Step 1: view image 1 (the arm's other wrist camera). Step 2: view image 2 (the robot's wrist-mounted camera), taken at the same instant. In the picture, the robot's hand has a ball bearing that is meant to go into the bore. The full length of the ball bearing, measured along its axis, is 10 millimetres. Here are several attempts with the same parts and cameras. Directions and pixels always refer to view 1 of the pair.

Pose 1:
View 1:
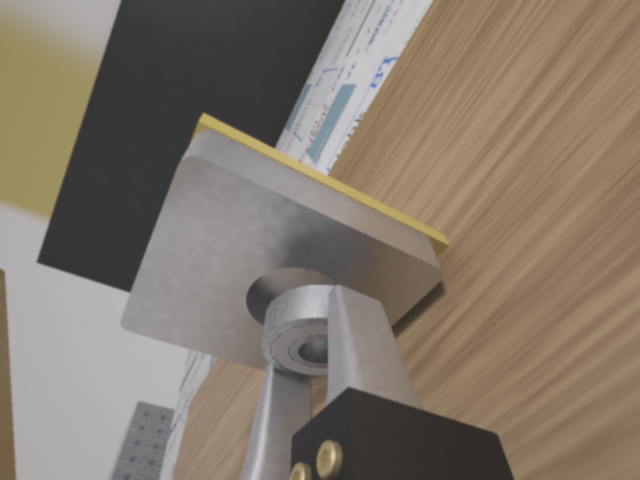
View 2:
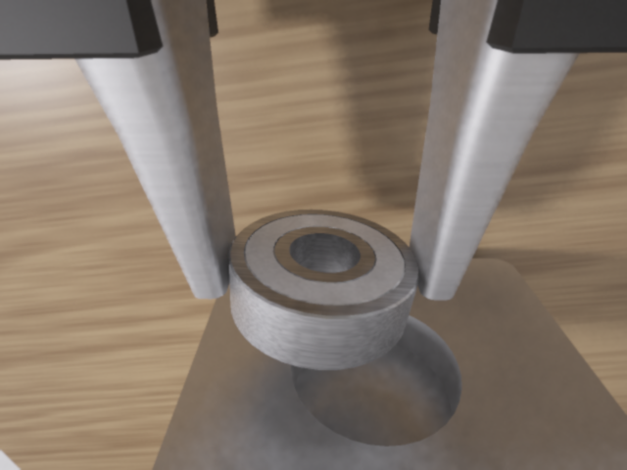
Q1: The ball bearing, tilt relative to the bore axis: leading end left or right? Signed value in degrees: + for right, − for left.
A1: 2

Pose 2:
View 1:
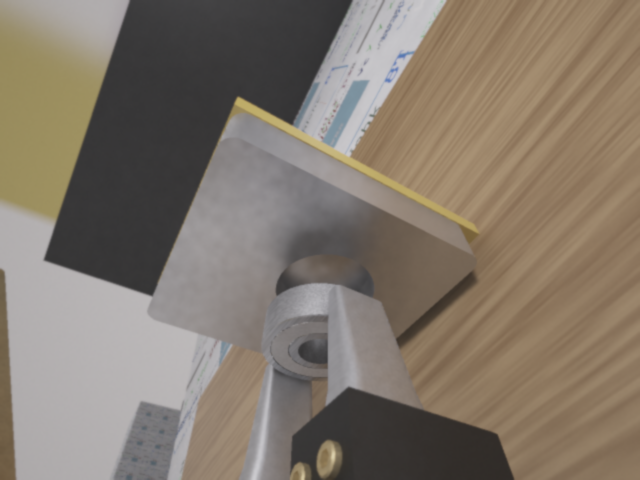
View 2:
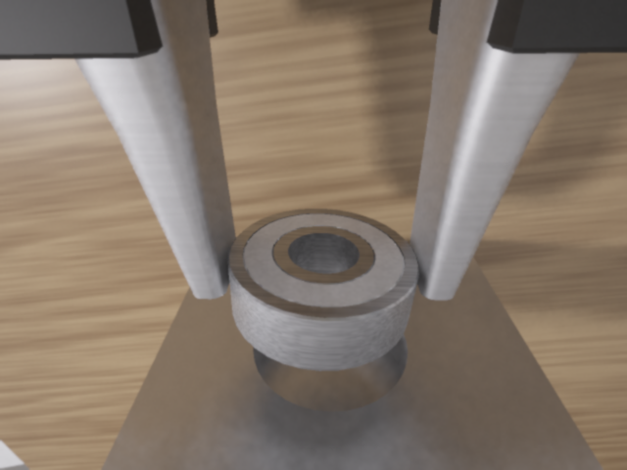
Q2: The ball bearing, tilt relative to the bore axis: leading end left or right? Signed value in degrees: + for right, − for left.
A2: 2
